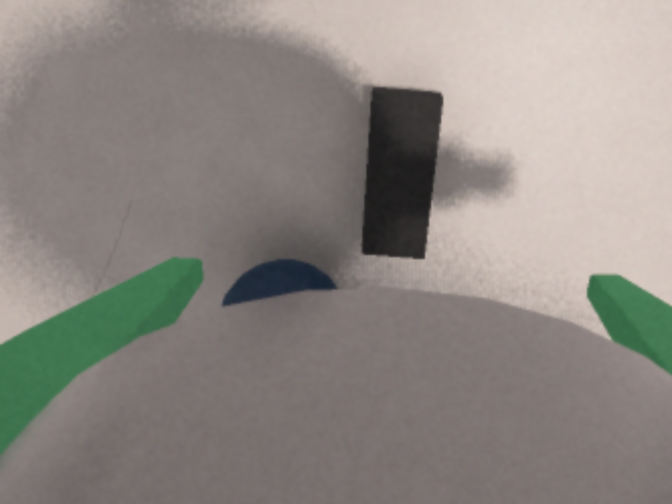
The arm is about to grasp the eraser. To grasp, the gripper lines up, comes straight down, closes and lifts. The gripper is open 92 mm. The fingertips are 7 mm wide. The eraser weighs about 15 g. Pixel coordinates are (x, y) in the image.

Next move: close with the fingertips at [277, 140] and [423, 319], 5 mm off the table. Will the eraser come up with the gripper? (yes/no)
no
